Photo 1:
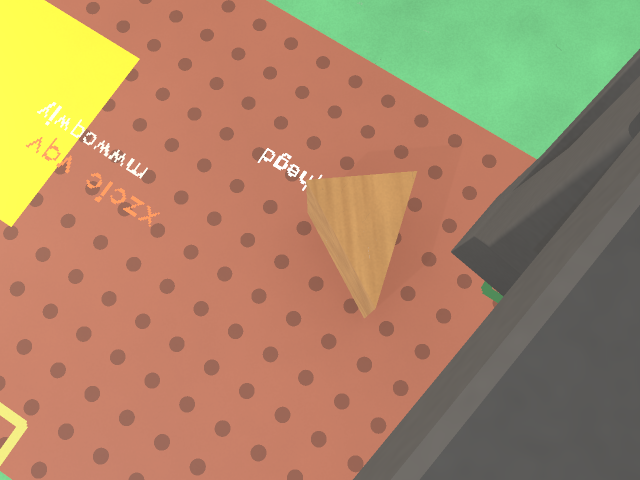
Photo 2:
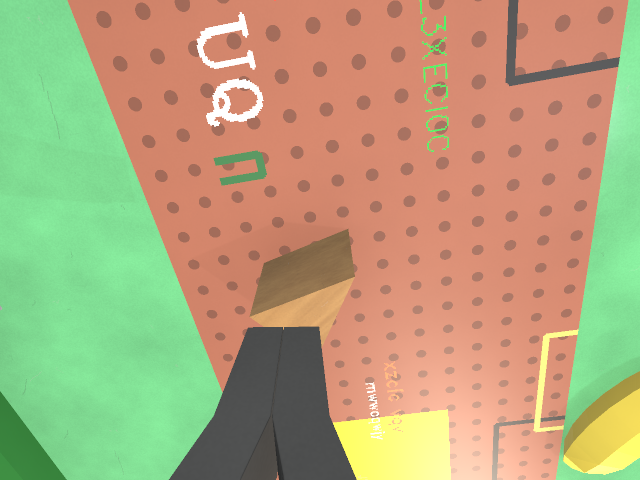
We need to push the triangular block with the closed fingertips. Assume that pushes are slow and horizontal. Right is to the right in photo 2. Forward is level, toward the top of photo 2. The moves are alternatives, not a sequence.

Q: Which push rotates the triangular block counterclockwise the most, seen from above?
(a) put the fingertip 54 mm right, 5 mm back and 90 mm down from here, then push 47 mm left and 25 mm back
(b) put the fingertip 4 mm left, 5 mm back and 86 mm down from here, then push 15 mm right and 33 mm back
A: (a)
